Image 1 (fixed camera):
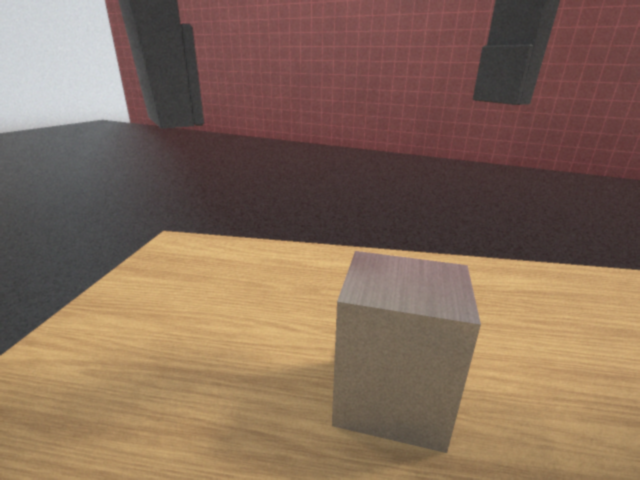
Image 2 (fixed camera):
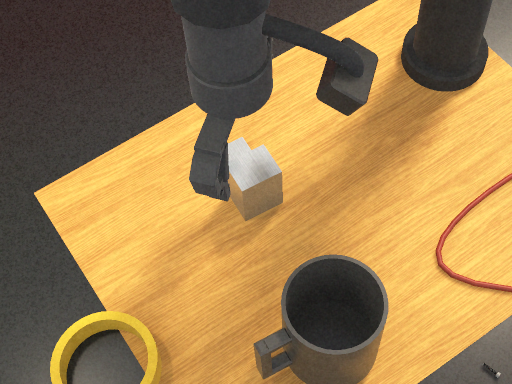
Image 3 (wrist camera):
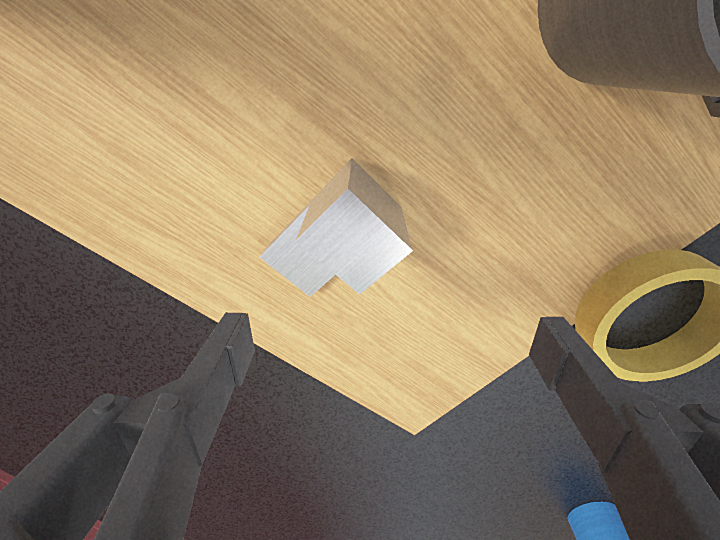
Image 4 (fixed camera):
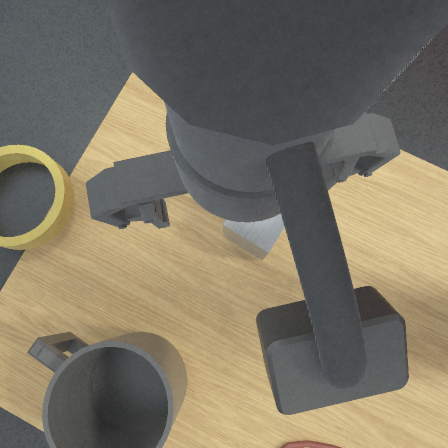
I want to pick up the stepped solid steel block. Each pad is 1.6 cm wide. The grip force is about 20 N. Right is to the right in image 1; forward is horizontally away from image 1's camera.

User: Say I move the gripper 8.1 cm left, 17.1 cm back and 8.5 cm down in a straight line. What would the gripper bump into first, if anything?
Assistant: The mug
